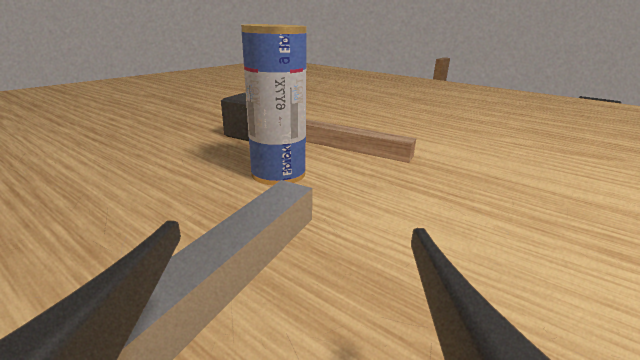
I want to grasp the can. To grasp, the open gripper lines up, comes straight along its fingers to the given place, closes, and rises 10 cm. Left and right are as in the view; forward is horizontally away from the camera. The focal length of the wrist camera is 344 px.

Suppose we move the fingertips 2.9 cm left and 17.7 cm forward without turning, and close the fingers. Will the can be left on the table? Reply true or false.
true

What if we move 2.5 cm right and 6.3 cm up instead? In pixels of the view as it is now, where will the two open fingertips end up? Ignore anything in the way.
[228, 59] and [520, 68]
